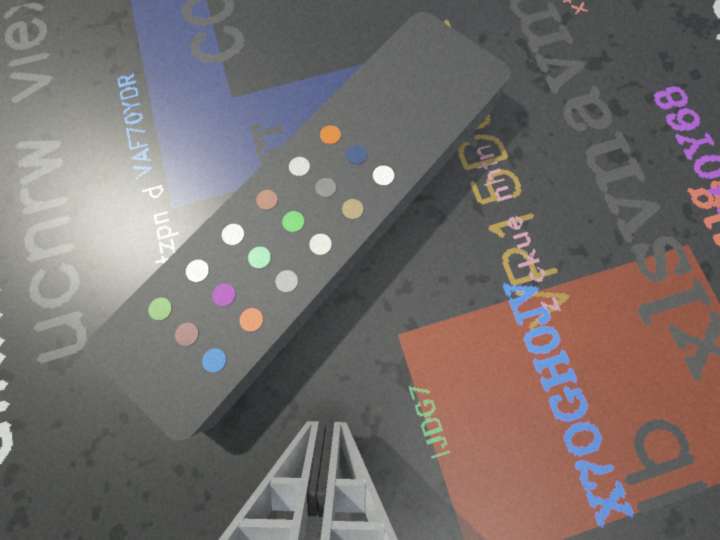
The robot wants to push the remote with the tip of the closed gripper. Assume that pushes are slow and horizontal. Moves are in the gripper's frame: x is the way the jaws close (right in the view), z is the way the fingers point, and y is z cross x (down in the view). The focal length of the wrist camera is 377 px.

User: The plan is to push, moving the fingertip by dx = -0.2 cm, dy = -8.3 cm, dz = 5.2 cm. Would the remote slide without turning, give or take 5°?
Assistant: Yes.

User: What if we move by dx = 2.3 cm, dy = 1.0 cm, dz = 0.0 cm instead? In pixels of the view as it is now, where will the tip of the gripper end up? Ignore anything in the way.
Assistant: (400, 461)
